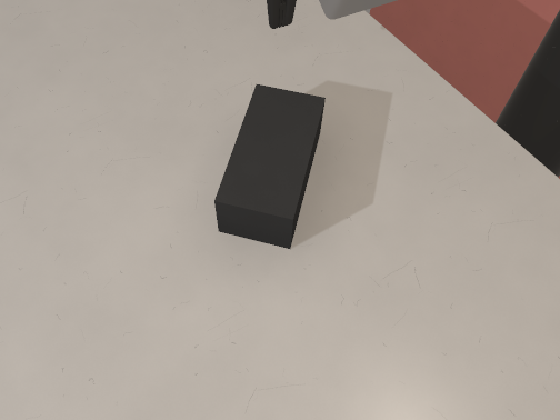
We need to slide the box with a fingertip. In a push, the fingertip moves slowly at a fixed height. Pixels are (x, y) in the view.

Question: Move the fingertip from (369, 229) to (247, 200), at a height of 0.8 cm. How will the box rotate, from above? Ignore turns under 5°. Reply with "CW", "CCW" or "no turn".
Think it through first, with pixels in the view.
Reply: In the view, it goes mostly left.
The center of mass is at (272, 163). Projected to the push's height, it's at (272, 173).
The push's line passes below the center of mass.
Pushing left, below the center of mass, turns it clockwise.
Answer: CW
